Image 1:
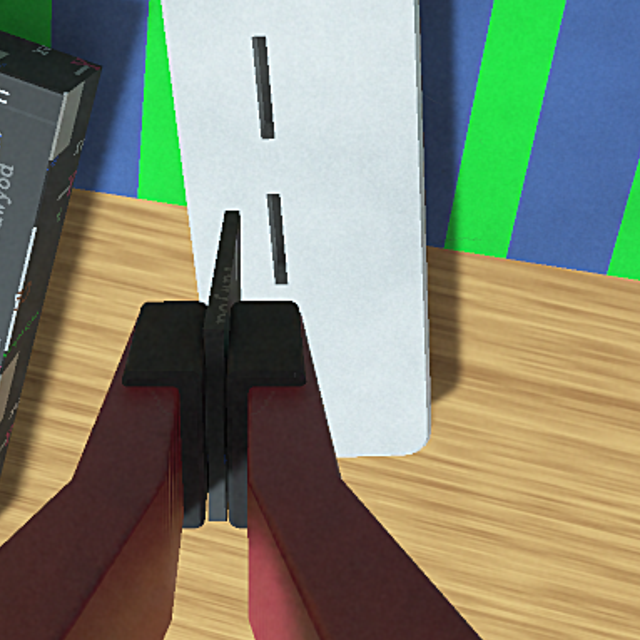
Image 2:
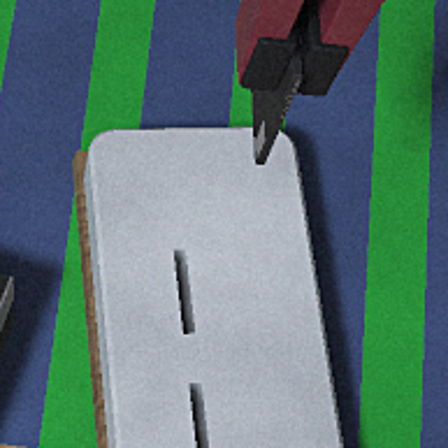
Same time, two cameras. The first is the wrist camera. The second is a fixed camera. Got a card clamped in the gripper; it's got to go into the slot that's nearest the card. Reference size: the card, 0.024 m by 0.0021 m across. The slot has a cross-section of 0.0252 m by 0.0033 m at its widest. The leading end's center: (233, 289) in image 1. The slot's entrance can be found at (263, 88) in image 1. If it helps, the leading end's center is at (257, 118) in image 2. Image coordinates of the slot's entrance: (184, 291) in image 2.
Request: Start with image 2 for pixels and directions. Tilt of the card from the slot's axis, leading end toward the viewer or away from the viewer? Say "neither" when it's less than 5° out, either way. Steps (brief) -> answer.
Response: Leading end at (257, 118)
10 mm back along its center line: (268, 91)
If it were straight, that would be at (266, 92)
The difference has a component of 1.4 px away from the viewer
At about 3.88 px/mm, that's 1.4 / 3.88 = 0.4 mm
Its tail end leans asin(0.4 / 10) = 2° that way, so its leading end points toward the viewer
Answer: neither

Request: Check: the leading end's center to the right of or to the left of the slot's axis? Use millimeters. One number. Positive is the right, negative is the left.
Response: 2.9

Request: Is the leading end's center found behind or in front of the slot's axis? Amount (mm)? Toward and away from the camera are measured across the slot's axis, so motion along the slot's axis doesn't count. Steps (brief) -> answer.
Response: Image 2: leading end at (257, 118), slot at (184, 291)
Image 1: leading end at (233, 289), slot at (263, 88)
Let g be the gap along the axis, d the offset away from image 2's camera, and s the offset to the right in image 2
s ≈ 2.9 mm
In image 2 it looks 40.3 mm out along the axis: 0.49 g + 0.87 d - 0.01 s = 40.3
In image 1 it looks 28.4 mm out along the axis: 0.28 g - 0.96 d + 0.08 s = 28.4
Solving: g = 88.5 mm, d = -3.5 mm
Answer: 3.5 mm in front

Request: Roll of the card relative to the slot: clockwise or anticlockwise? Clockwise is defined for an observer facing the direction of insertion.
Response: clockwise
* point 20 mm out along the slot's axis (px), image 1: (257, 113)
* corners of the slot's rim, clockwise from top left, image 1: (251, 36), (265, 35), (275, 138), (261, 139)
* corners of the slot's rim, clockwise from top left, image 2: (173, 249), (185, 249), (195, 333), (183, 333)
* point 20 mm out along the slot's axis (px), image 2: (196, 254)
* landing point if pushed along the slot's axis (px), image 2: (190, 305)
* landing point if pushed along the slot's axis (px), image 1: (270, 105)
